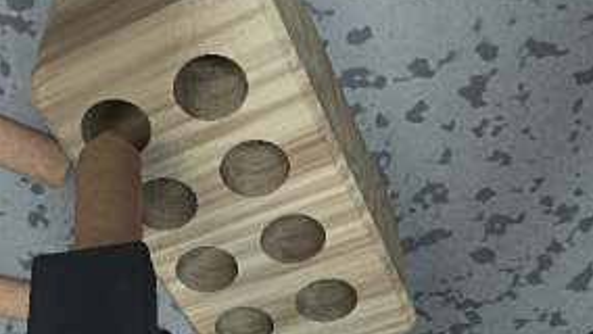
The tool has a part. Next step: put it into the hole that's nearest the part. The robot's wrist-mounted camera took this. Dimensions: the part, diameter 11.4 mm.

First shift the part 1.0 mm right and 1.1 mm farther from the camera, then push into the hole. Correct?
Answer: Not yet. Tilt the part's tail end 5 degrees left and 5 degrees closer to the camera, pivoting on its tip. Then make that move, and push it straight in.
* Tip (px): [109, 137]
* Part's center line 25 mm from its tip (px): [108, 236]
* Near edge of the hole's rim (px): [120, 99]
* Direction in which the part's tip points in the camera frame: [-0.01, -0.80, 0.60]
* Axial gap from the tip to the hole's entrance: 4.2 mm
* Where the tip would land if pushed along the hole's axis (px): [111, 124]
